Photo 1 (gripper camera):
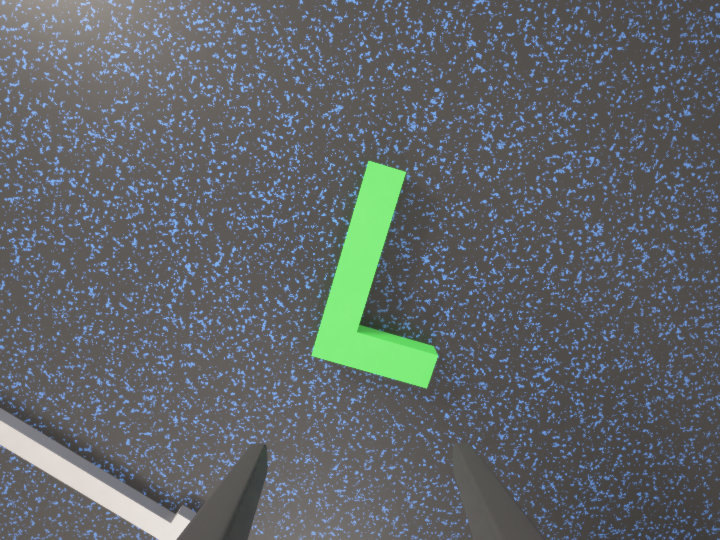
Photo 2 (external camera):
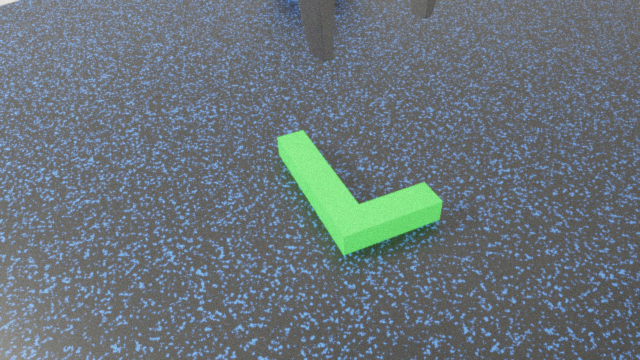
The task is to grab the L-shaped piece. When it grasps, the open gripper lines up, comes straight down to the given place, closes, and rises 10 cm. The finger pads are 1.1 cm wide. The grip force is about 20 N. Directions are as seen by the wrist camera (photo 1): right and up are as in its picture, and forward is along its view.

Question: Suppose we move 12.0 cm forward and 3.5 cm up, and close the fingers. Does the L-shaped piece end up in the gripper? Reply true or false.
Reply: true

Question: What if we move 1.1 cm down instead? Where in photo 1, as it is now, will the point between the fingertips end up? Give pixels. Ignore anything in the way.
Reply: (360, 488)

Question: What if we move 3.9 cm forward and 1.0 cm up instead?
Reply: (360, 395)
